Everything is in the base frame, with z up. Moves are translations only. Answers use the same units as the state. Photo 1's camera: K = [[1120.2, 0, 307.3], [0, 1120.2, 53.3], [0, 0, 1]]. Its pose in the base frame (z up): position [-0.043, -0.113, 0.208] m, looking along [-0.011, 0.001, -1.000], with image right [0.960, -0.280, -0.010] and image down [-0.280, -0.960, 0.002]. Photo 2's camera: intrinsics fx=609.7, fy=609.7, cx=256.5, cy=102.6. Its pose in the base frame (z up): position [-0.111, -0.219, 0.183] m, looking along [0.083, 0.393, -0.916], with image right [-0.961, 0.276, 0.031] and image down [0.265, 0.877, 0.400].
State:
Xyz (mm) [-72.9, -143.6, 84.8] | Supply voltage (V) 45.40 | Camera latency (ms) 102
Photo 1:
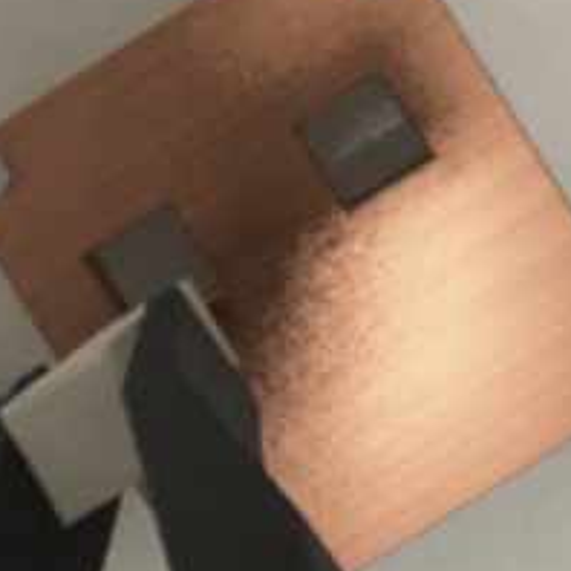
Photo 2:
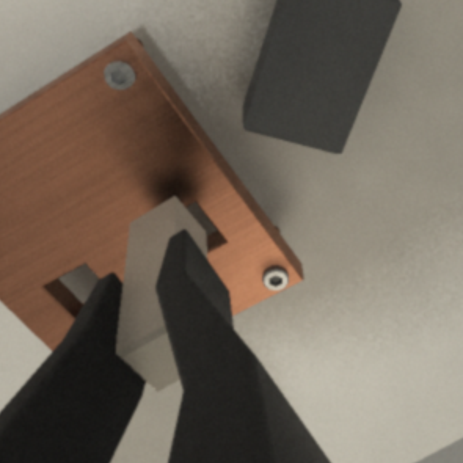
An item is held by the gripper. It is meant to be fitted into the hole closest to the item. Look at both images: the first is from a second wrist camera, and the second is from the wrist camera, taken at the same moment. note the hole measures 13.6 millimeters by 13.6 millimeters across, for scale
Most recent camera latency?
102 ms

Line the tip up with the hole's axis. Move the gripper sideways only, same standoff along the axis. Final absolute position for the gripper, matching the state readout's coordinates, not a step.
[-74.4, -135.2, 84.8]
